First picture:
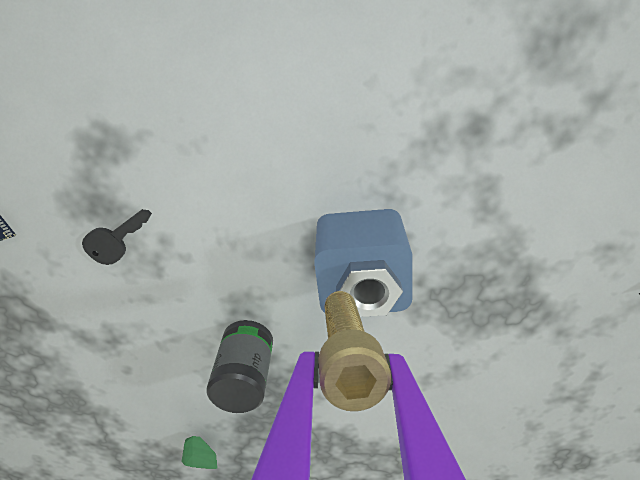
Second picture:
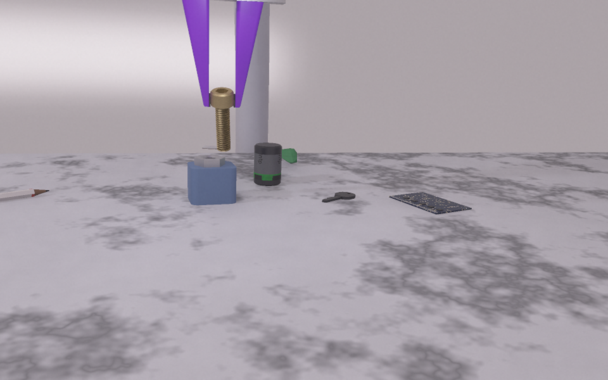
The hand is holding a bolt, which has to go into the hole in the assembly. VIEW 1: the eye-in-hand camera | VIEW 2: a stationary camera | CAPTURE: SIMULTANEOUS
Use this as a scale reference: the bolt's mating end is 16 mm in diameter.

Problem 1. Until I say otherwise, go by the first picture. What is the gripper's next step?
Tilt the bolt's back end 5° left and 17° to the far side, pivoting on its leading end. Move the bolt 15.4 mm right and 2.0 mm to the far side. Then push it straight in.
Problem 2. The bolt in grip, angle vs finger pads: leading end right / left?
left
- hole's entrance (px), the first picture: (369, 294)
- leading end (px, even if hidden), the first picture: (340, 305)
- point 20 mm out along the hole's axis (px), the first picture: (372, 320)
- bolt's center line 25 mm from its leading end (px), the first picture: (344, 326)
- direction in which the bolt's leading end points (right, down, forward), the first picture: [-0.03, -0.23, 0.97]
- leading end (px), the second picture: (223, 148)
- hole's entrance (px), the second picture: (209, 157)
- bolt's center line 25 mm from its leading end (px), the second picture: (223, 128)
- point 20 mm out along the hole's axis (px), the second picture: (209, 139)
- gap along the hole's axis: 9.5 mm
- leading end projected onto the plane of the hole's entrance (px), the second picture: (223, 157)
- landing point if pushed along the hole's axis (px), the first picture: (339, 293)
